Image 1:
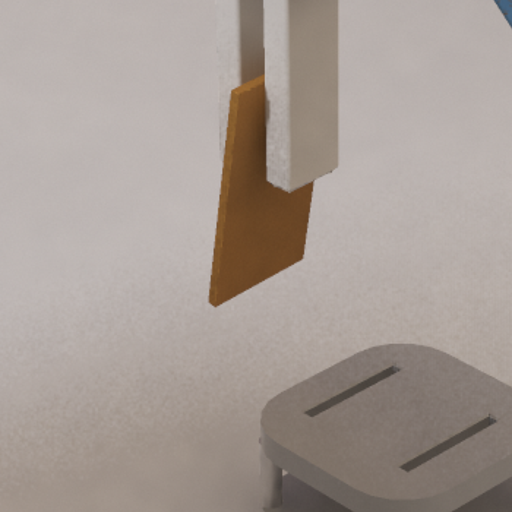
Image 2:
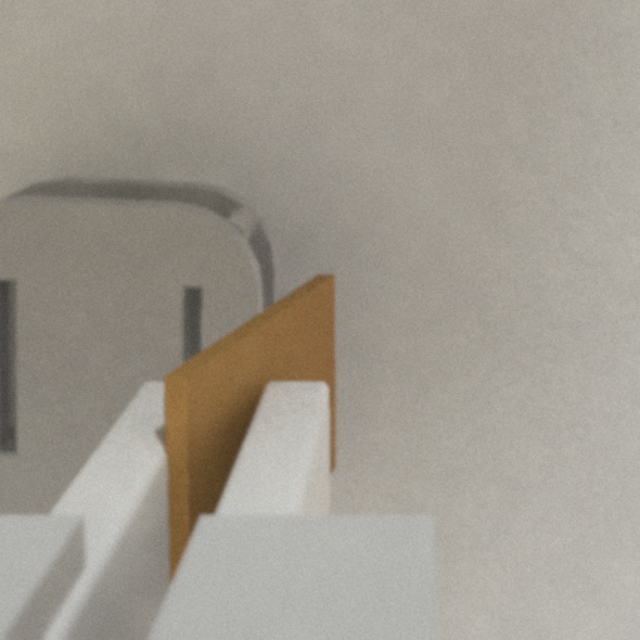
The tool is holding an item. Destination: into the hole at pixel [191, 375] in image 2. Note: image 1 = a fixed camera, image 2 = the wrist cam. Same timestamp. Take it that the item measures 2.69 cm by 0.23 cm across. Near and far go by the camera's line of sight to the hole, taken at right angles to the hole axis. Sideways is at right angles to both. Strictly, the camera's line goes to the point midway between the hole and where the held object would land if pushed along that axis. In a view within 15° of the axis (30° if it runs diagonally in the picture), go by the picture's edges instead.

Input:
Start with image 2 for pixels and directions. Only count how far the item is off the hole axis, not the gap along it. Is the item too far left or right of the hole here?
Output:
right
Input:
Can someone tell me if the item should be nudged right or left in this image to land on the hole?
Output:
It should be nudged left.
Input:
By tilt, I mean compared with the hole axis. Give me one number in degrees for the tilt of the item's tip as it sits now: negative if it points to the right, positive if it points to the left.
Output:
-11°
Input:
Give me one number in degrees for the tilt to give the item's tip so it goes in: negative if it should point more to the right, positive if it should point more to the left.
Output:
+11°
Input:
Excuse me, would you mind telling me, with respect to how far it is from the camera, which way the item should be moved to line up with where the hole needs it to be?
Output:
Farther from the camera
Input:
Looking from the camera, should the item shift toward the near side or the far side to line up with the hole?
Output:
Far side
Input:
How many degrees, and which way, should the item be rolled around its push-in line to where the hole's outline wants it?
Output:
2° clockwise.
